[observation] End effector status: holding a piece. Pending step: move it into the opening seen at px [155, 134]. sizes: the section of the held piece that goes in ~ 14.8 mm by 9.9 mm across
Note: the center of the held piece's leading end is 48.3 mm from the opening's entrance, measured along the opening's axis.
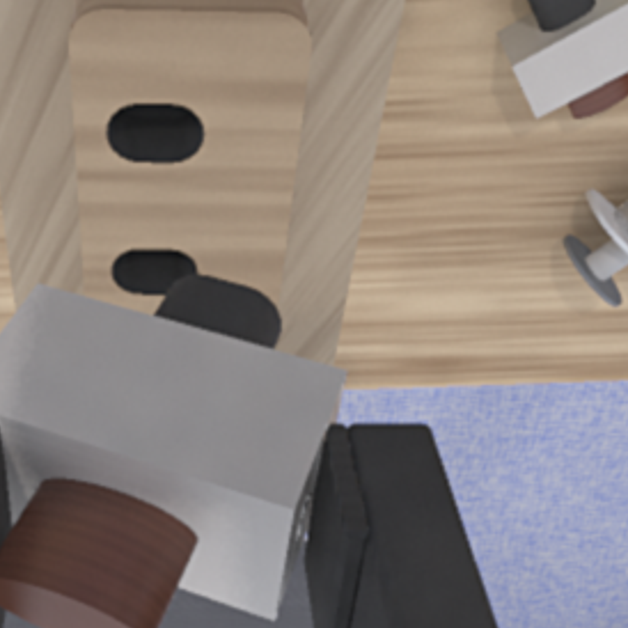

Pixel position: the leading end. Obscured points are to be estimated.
(225, 310)

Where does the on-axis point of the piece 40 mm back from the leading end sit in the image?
(86, 569)

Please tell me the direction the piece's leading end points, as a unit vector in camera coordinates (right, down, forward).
[0.37, -0.68, 0.64]

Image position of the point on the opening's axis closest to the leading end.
(149, 341)

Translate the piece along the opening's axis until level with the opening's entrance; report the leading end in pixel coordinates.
(215, 103)

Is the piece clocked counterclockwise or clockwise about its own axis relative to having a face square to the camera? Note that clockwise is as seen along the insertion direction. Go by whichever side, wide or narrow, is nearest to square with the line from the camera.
counterclockwise

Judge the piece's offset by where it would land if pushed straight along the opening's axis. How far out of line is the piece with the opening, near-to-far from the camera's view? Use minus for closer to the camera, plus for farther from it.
-5.2 mm

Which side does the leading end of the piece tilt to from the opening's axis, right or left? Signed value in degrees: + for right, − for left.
21

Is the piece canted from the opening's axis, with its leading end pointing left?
no

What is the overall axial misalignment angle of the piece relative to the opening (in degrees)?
21 degrees
